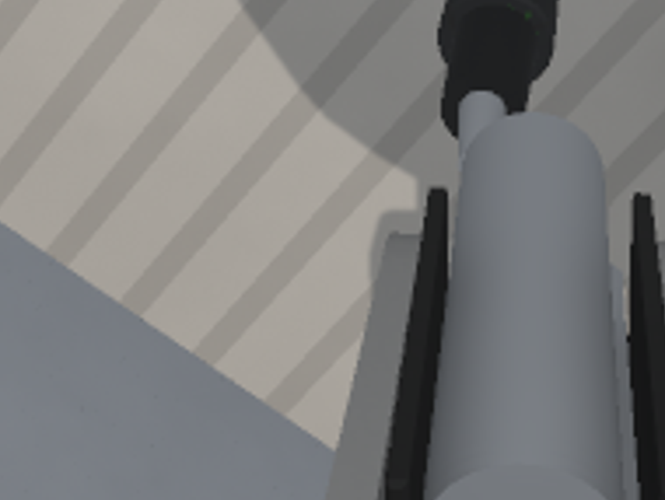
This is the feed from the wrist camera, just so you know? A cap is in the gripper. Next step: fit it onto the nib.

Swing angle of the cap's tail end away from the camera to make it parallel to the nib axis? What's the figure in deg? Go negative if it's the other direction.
1.3
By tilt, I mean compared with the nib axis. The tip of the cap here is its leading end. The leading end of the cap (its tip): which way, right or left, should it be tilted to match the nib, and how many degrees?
Right, 2.9°
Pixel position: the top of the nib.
(472, 165)
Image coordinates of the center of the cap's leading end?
(532, 173)
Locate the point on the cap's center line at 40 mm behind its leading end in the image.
(524, 482)
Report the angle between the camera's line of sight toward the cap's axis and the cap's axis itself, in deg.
34.7°
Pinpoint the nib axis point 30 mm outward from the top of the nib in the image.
(433, 376)
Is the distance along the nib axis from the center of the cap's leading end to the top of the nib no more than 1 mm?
Yes
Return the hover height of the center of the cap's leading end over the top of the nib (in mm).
0.6 mm
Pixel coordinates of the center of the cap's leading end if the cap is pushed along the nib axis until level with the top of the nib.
(533, 170)
